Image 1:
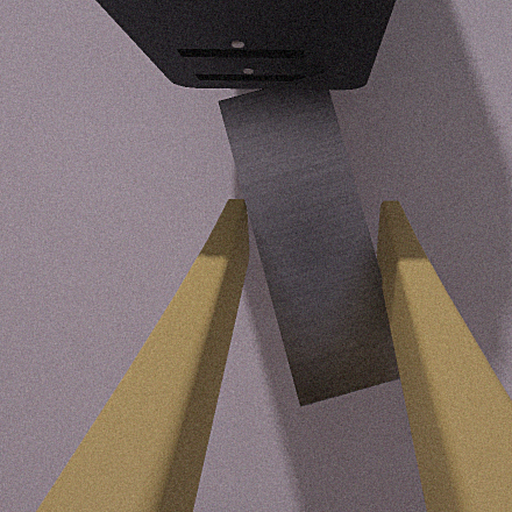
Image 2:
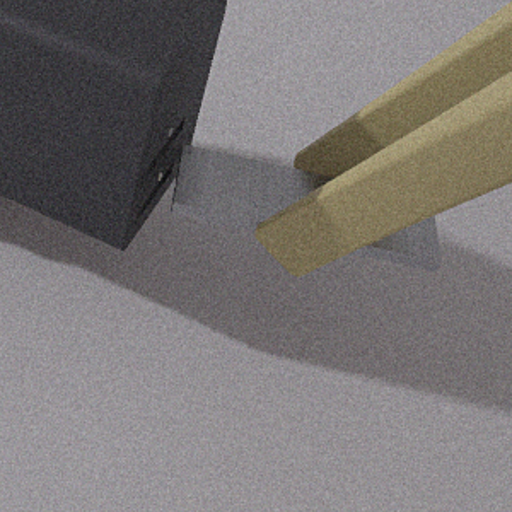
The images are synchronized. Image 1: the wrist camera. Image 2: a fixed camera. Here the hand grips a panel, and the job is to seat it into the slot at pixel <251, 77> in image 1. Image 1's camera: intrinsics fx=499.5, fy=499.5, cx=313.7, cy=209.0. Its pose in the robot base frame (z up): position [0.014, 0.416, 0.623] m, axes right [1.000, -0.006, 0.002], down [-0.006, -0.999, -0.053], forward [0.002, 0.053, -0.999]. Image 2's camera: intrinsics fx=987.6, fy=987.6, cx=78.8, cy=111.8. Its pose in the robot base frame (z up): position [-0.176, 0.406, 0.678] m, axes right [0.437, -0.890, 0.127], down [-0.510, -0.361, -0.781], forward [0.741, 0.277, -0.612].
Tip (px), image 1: [271, 88]
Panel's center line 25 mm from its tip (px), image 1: [303, 205]
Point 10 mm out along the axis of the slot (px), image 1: [250, 124]
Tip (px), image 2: [176, 177]
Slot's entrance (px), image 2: [155, 191]
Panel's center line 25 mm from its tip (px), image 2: [277, 199]
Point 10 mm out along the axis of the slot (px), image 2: [192, 207]
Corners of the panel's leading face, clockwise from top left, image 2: [182, 144], [172, 202], [170, 212], [180, 154]
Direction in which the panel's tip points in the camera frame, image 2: [-0.97, -0.21, 0.08]
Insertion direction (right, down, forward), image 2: [-0.88, -0.37, 0.29]
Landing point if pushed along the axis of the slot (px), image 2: [164, 172]
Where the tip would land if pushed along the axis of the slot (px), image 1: [272, 73]

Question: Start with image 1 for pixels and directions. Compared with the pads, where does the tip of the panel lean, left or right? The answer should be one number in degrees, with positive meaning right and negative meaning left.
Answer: -16

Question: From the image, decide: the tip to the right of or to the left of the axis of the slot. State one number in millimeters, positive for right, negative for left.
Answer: 4

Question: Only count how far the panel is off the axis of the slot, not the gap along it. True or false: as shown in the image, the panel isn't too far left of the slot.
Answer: True

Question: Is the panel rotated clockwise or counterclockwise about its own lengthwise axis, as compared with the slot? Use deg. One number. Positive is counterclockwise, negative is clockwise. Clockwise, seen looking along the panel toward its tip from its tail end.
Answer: 0

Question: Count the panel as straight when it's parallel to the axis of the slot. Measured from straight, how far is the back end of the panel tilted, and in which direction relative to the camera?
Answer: 2°, toward the camera

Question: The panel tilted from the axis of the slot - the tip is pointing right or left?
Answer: Left

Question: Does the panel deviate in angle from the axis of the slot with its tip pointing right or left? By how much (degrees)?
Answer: 16° left

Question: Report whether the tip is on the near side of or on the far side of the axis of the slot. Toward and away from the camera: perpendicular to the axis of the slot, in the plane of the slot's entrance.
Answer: Near side

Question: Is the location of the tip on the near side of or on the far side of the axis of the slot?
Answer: Near side

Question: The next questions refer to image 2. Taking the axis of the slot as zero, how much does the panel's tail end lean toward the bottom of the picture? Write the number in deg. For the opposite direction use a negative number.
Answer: -11

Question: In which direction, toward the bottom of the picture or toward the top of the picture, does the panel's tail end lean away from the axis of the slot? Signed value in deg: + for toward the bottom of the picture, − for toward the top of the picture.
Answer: -11

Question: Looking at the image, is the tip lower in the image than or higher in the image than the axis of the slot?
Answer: Higher
